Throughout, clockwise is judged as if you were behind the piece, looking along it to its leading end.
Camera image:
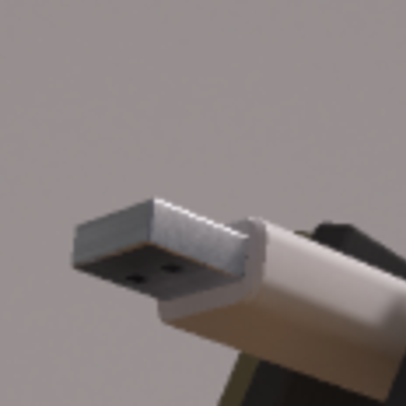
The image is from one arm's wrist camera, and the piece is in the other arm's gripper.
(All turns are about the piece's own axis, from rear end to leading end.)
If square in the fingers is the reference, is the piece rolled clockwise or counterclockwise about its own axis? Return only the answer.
Clockwise
